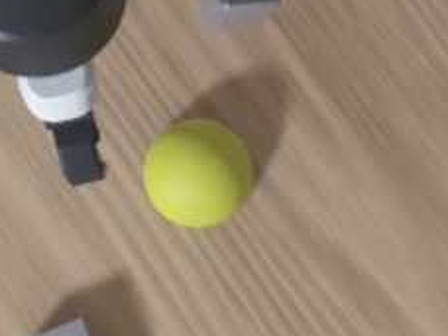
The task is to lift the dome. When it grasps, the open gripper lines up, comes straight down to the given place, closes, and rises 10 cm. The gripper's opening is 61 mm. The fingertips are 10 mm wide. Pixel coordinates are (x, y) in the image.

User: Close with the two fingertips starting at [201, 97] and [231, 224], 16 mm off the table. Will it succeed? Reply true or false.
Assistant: false
